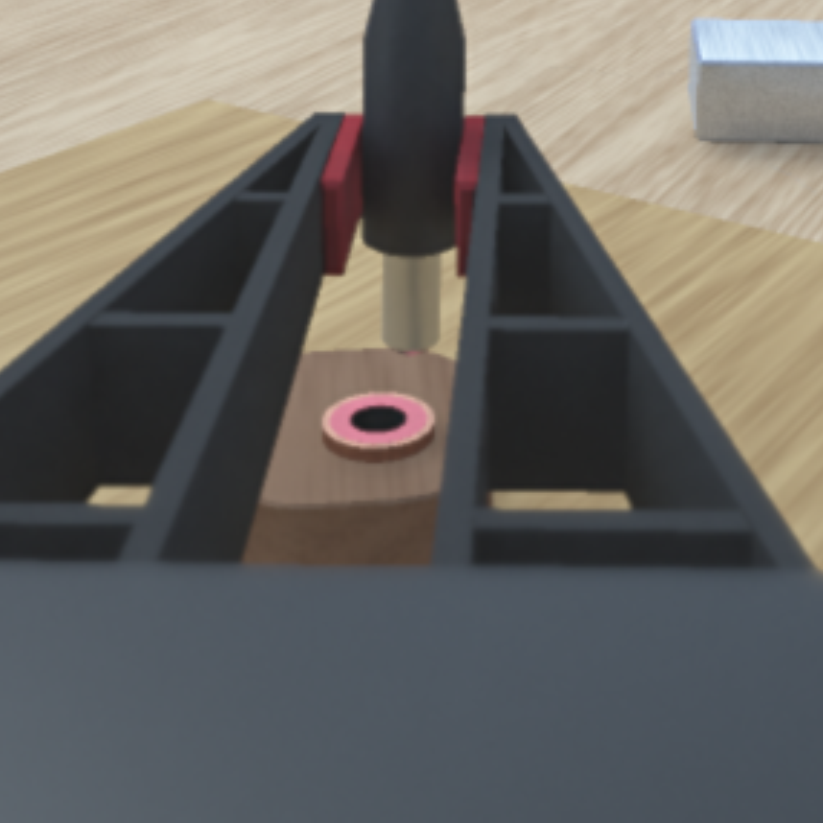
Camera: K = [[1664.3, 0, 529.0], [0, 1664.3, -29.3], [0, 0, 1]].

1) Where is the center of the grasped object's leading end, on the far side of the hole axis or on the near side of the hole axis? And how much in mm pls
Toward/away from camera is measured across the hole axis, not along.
6.3 mm to the near side

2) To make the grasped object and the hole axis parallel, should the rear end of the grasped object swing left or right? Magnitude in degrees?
1 degree left

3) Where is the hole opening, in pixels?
x=378, y=419

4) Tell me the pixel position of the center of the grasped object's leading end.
x=410, y=345

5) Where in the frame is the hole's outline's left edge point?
x=349, y=420

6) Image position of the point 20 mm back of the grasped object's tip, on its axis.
x=413, y=144

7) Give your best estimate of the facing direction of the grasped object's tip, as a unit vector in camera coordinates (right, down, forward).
[-0.03, 0.97, 0.25]

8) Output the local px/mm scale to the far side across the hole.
4.9

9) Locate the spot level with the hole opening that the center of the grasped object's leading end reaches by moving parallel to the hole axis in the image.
x=411, y=450
